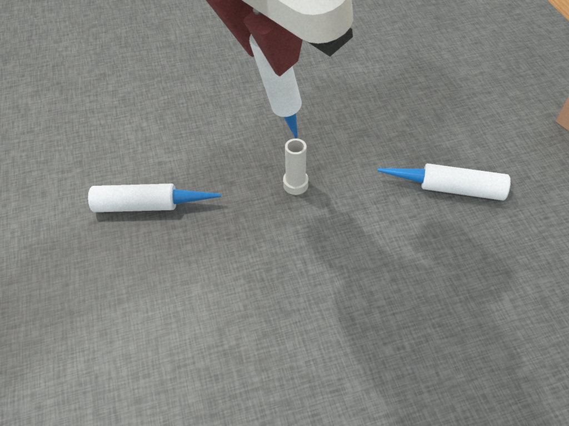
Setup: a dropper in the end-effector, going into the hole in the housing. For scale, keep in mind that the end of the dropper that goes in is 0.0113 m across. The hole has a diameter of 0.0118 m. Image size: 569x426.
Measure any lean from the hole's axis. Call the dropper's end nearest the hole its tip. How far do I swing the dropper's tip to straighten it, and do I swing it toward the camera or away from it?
9°, toward the camera

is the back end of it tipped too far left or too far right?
left
